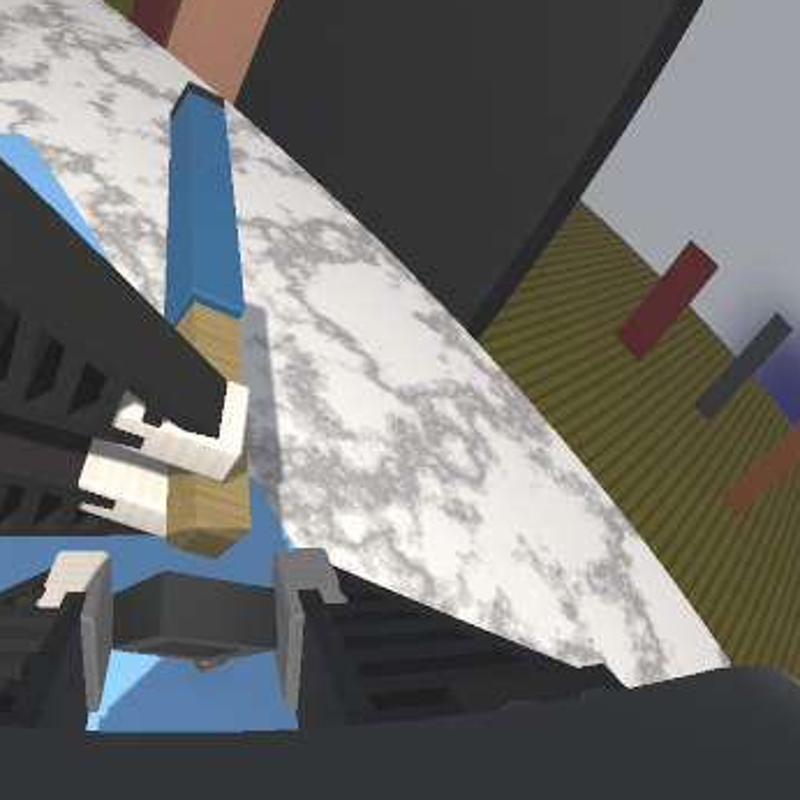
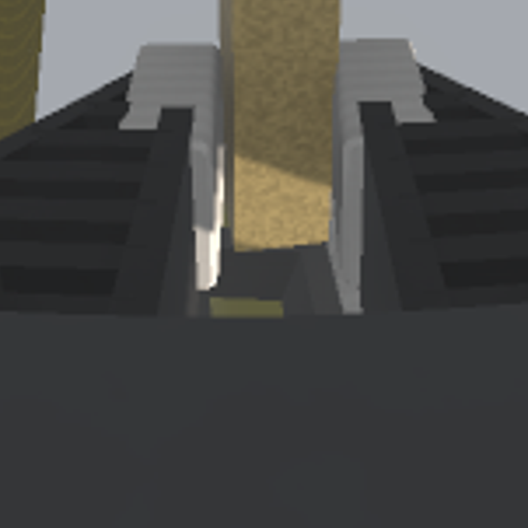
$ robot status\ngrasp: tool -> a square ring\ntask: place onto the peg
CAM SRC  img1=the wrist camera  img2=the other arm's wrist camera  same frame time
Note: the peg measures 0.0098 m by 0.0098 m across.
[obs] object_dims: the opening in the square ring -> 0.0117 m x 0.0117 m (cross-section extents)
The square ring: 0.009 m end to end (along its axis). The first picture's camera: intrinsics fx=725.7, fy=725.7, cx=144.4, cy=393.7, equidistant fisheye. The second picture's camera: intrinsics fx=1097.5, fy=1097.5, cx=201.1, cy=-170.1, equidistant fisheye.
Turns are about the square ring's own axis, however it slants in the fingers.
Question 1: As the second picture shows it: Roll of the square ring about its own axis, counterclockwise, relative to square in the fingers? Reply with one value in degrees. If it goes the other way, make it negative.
28.0

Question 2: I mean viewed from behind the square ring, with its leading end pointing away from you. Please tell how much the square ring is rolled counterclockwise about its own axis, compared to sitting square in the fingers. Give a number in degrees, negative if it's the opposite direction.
-28.0

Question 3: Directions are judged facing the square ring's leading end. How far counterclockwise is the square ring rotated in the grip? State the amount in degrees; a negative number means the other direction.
28.0

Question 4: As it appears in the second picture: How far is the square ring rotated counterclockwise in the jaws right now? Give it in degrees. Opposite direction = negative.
28.0
